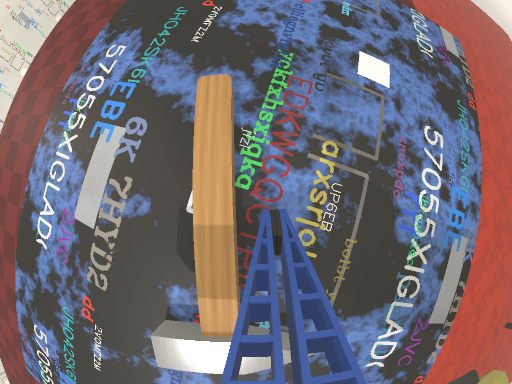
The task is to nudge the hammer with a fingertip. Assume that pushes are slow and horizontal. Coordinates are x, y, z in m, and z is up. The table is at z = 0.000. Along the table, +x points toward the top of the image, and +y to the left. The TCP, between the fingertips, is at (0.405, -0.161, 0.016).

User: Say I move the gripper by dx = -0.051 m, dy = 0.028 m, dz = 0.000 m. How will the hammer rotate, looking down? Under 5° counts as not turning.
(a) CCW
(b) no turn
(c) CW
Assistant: a

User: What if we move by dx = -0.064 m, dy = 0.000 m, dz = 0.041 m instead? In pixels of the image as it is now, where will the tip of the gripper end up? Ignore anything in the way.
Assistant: (279, 368)
